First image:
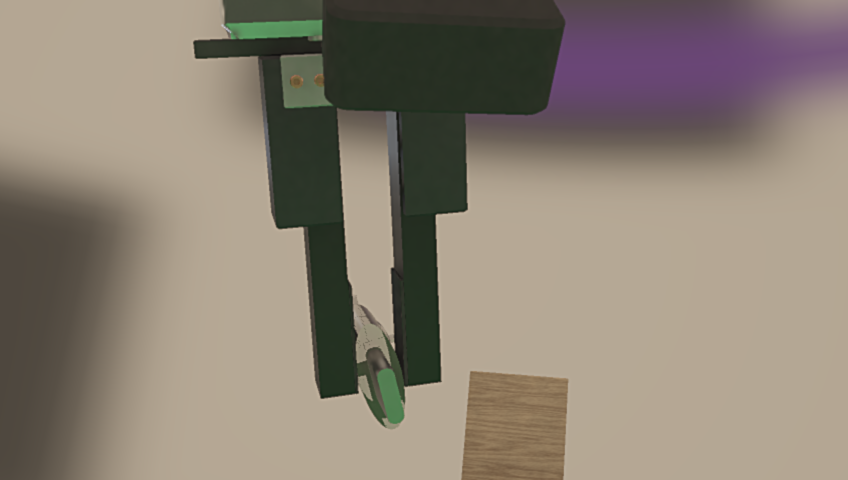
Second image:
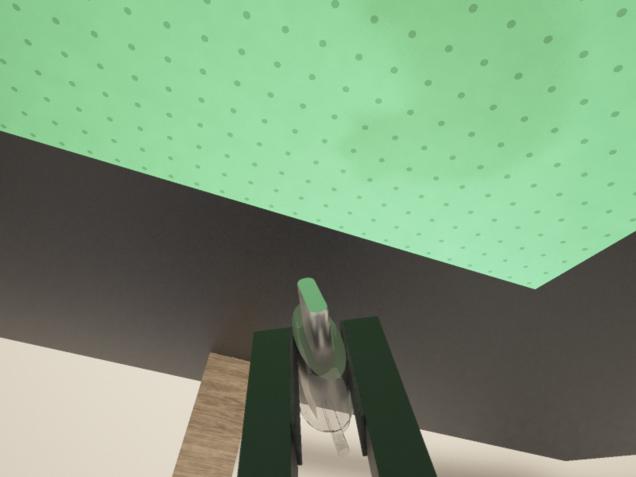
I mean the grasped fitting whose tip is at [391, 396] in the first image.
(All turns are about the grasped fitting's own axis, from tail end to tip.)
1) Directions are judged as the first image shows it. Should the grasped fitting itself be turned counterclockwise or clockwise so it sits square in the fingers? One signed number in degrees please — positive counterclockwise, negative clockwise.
-11
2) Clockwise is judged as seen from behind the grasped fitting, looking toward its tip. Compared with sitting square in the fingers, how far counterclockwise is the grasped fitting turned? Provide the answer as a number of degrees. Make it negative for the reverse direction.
-11
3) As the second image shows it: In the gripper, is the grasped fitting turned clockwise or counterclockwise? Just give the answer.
counterclockwise
